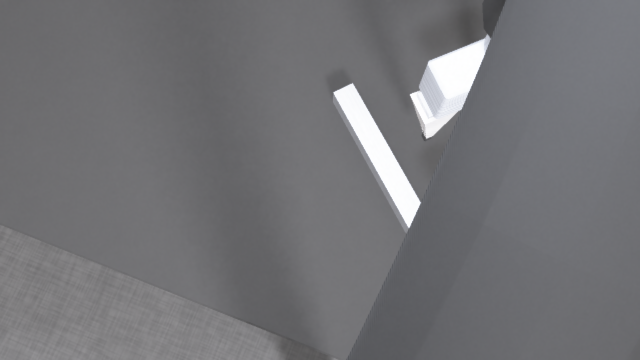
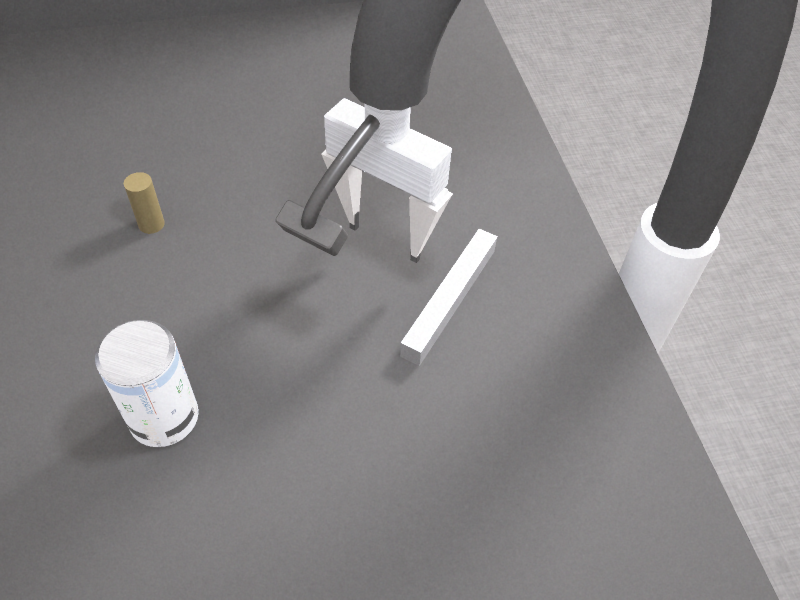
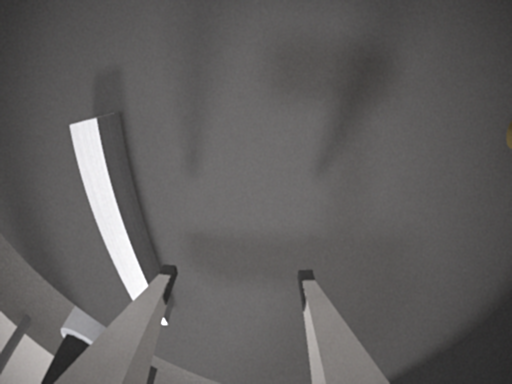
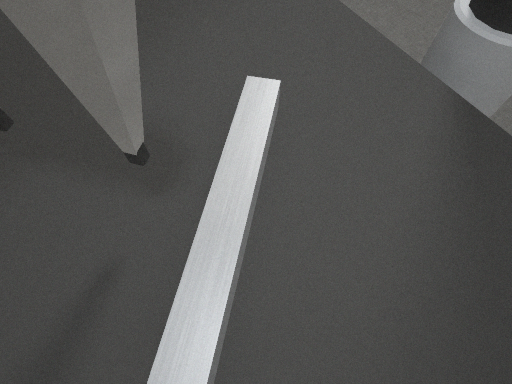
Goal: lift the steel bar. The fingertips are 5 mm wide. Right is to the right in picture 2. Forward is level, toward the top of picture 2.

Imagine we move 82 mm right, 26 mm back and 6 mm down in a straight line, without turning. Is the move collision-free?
Yes.
